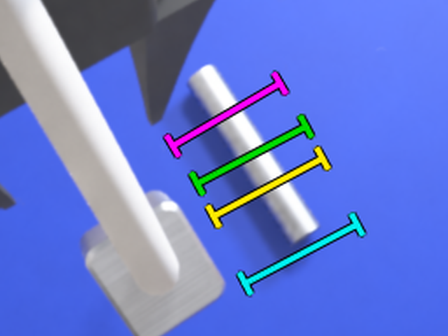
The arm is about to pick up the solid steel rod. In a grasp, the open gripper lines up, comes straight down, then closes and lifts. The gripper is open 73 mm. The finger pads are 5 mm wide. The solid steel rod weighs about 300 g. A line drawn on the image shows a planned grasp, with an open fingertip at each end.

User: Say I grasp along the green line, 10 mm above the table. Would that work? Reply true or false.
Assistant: true
